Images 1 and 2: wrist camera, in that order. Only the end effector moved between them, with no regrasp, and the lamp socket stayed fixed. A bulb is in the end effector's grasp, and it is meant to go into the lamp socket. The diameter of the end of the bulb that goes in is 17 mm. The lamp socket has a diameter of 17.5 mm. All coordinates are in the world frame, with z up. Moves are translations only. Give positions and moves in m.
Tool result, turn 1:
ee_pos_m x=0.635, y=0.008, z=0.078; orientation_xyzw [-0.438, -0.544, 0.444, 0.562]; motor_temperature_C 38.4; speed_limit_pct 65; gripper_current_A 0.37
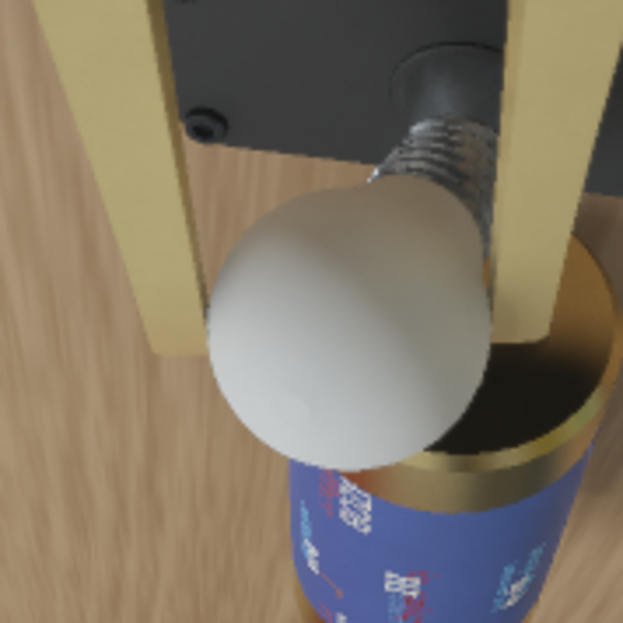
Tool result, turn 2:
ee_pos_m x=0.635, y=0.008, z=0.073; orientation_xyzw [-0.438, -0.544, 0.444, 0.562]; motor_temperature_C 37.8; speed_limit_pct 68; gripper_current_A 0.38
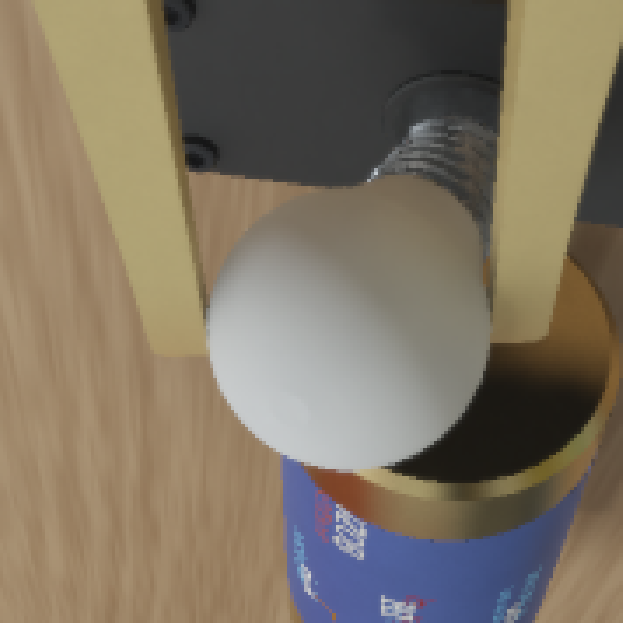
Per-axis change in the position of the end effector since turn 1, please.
x=0.000, y=0.000, z=-0.005
